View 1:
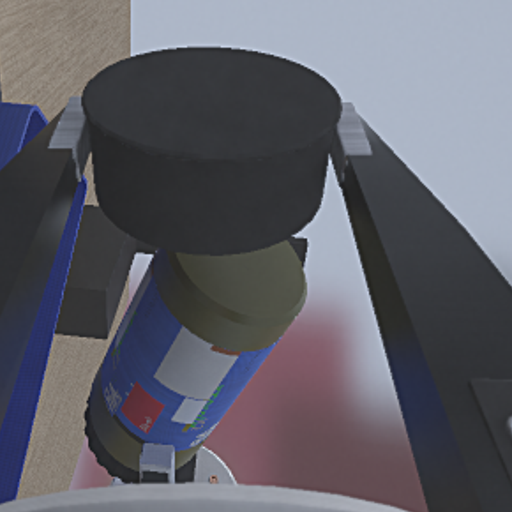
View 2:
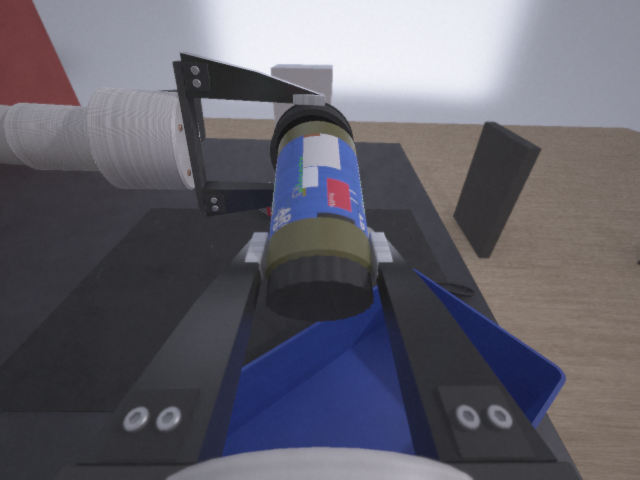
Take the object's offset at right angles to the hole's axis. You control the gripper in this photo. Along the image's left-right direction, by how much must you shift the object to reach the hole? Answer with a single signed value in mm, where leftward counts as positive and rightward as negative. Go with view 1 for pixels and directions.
+11.5 mm
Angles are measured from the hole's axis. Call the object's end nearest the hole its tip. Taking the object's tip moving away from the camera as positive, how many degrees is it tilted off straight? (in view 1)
-2°
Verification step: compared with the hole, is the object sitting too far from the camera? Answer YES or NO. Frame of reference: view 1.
YES
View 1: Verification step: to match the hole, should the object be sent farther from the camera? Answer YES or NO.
NO
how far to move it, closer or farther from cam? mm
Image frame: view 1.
closer, 3.5 mm
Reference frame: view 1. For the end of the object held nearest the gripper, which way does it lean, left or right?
left
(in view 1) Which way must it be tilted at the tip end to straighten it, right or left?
left
